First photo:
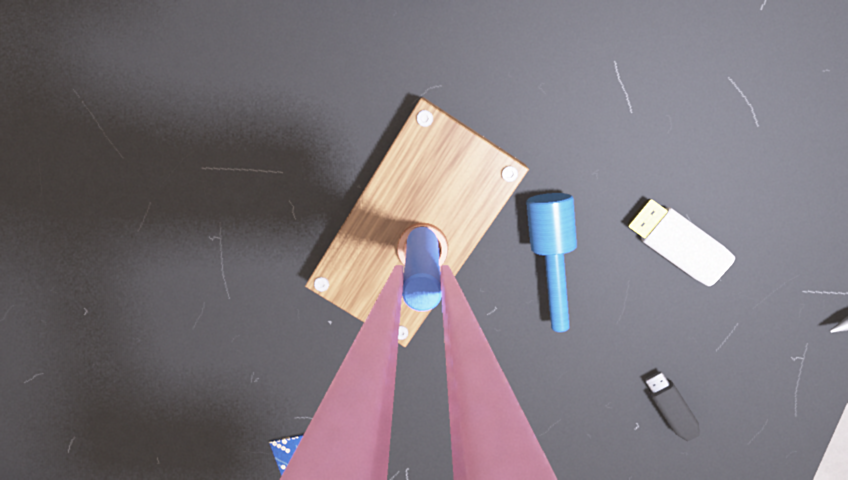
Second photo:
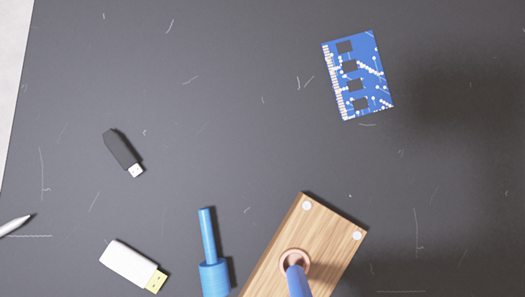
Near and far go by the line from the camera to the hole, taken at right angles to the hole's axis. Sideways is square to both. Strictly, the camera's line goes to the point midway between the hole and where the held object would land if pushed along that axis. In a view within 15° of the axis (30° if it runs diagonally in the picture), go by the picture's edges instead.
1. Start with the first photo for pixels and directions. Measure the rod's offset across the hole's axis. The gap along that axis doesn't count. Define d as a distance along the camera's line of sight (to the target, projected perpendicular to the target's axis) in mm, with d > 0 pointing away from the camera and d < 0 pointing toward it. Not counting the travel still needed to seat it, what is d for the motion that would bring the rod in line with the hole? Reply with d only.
4.5

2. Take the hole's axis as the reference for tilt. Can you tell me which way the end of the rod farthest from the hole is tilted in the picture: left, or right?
Right
